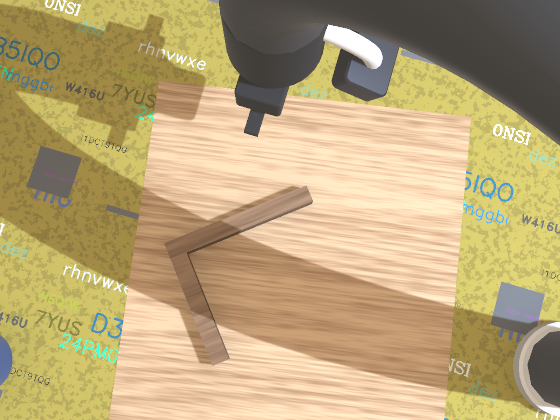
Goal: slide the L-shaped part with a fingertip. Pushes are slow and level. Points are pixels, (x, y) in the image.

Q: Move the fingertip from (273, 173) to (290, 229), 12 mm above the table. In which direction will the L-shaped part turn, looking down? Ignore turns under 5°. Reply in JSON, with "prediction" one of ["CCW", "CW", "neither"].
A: {"prediction": "CW"}

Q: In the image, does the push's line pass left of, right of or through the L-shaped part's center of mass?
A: Right of it

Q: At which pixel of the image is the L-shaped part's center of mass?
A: (222, 259)

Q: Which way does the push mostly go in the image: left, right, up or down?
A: down
